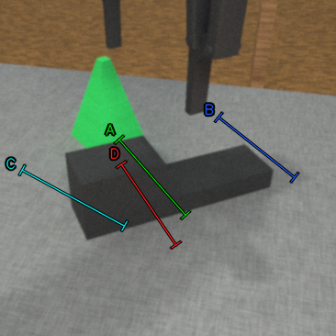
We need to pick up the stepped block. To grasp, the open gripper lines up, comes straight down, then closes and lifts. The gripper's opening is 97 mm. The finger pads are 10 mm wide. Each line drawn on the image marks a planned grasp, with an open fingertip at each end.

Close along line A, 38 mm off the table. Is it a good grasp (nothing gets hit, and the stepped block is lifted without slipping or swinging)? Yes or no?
Yes
